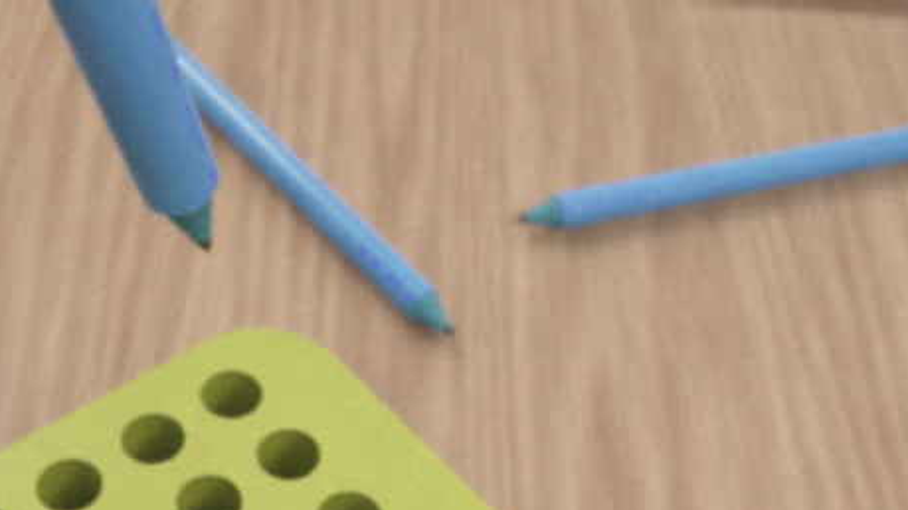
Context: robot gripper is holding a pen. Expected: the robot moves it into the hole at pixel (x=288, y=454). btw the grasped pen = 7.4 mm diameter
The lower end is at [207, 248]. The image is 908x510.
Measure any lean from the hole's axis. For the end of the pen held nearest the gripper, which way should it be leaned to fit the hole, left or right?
right
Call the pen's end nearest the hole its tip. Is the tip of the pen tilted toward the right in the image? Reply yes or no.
yes
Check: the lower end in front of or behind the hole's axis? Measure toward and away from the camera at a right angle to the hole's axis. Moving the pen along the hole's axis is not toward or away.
behind
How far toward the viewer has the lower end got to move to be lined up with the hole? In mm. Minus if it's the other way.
+1.5
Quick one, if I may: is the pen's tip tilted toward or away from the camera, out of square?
Away
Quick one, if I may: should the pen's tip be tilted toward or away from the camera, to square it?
Toward
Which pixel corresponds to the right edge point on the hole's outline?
[320, 453]
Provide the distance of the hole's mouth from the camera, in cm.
13.3 cm
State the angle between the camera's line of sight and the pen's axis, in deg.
41 deg
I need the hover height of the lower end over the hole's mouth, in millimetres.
31.1 mm
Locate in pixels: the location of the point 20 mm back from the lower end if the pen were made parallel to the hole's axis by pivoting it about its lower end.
[194, 60]
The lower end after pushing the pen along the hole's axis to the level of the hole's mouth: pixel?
[220, 445]
